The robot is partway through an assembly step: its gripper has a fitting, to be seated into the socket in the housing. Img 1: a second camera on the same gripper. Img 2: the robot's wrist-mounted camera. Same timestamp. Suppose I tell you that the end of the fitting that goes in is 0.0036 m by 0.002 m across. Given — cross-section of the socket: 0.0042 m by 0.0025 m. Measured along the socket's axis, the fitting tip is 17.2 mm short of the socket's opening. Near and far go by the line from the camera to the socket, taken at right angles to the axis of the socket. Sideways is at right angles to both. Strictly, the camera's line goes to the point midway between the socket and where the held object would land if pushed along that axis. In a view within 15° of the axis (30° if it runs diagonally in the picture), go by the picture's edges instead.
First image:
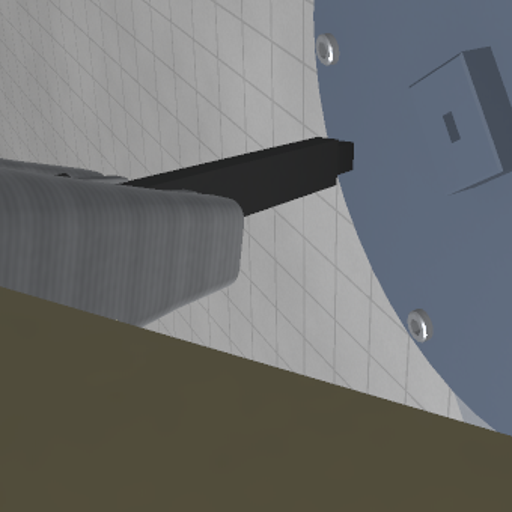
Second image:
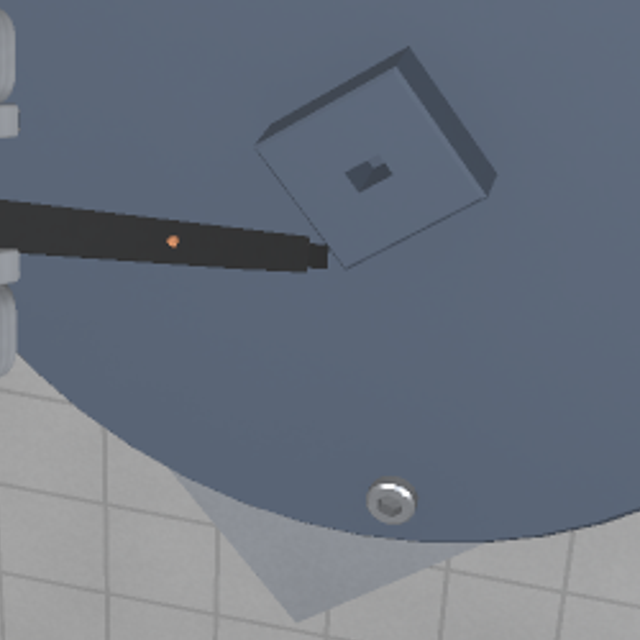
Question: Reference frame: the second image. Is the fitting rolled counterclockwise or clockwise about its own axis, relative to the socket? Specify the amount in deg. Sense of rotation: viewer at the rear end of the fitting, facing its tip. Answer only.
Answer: 27.7° clockwise

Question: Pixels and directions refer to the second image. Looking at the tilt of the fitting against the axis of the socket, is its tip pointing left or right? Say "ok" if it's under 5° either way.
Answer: right

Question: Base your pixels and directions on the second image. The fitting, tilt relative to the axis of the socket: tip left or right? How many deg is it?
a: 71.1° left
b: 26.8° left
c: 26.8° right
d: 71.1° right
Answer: c

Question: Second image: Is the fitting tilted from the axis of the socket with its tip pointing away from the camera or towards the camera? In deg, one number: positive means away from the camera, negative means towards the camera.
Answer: +22.2

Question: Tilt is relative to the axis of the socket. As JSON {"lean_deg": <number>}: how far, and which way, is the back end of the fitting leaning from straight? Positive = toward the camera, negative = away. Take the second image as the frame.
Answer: {"lean_deg": 22.2}
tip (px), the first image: (347, 155)
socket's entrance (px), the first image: (451, 127)
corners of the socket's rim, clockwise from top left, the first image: (442, 115), (451, 110), (460, 138), (451, 143)
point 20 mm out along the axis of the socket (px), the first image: (324, 159)
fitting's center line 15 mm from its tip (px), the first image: (284, 173)
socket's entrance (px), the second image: (368, 173)
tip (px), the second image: (309, 256)
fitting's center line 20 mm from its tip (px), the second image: (167, 242)
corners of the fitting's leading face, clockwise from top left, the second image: (291, 243), (329, 245), (327, 269), (289, 267)
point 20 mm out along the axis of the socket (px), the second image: (303, 283)
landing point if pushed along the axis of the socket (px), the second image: (365, 164)
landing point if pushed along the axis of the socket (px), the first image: (455, 127)

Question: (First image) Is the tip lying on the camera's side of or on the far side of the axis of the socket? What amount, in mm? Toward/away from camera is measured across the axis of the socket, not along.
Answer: 1.0 mm to the camera's side
